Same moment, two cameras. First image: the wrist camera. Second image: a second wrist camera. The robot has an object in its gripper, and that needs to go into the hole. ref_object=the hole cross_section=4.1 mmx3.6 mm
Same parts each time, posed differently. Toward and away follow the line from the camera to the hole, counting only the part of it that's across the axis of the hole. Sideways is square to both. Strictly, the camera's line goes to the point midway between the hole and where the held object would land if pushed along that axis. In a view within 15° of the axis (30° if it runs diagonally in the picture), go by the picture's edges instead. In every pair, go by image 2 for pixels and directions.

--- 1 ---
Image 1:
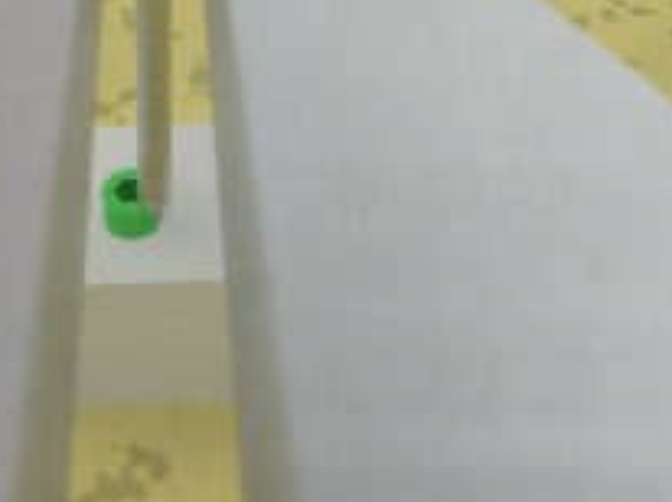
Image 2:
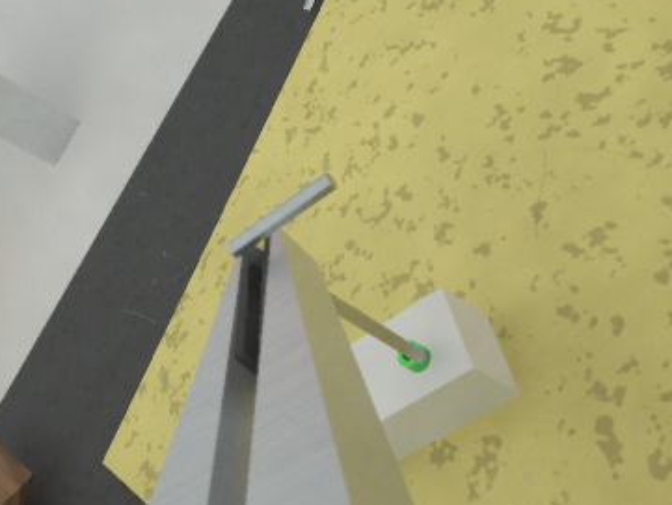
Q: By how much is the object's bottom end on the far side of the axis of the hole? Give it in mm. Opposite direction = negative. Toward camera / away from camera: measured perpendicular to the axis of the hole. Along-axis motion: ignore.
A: -4
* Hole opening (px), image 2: [408, 353]
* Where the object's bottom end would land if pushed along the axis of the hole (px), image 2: [420, 356]

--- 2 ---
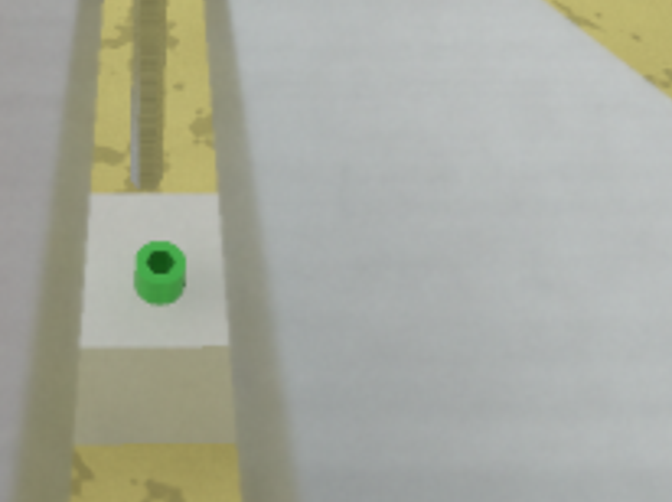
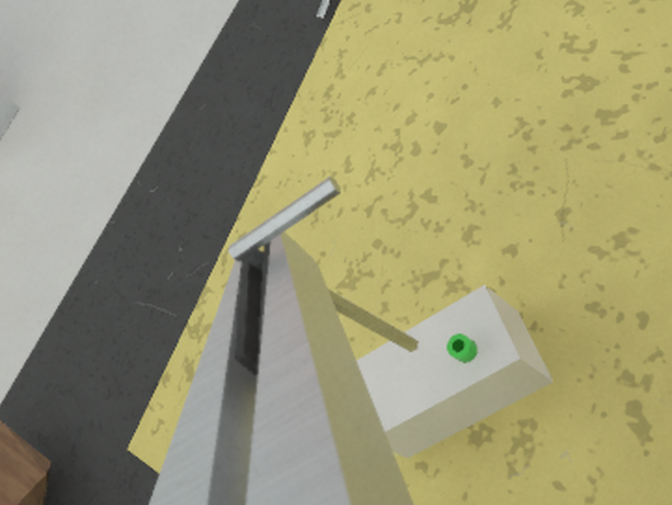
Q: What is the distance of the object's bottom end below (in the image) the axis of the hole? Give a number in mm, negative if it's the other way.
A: 6
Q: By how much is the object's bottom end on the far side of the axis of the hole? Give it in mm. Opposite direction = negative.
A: -5
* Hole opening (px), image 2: [458, 345]
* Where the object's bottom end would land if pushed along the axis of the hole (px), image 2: [460, 374]
